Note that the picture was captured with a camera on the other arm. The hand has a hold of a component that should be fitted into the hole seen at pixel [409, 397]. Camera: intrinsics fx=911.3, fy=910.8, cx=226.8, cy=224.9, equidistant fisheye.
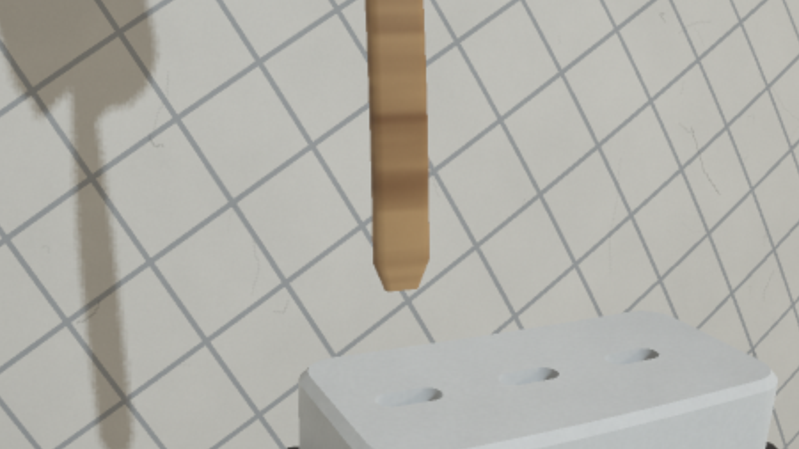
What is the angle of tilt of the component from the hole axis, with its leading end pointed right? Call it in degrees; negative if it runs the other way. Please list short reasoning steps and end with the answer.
Leading end at (401,289)
30 mm back along its center line: (397,75)
If it were straight, that would be at (403,76)
The difference has a component of 5.7 px left
At about 7.32 px/mm, that's 5.7 / 7.32 = 0.8 mm
Its tail end leans asin(0.8 / 30) = 2° that way, so its leading end points right
Answer: 2

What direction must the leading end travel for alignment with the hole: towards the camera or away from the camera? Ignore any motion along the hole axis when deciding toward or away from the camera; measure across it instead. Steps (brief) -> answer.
Leading end at (401,289), hole at (409,397)
Gap along the axis ≈ 12.2 mm
Pushed straight in, it lands at (399,368)
Its miss has a component of 28.5 px away from the camera
Scale that way ≈ 2.83 px/mm
Offset = 28.5 / 2.83 = 10.1 mm
Answer: towards

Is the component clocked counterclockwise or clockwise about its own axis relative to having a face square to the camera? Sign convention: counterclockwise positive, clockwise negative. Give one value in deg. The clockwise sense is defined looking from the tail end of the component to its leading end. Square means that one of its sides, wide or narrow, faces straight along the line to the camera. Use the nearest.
19

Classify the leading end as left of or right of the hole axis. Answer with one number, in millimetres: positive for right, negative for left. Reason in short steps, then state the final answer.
Leading end at (401,289), hole at (409,397)
Gap along the axis ≈ 12.2 mm
Pushed straight in, it lands at (399,368)
Its miss has a component of 11.0 px left
Scale that way ≈ 7.06 px/mm
Offset = 11.0 / 7.06 = 1.6 mm
Answer: -1.6
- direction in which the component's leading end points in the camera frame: [0.05, 0.98, 0.18]
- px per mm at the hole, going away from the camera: 3.0
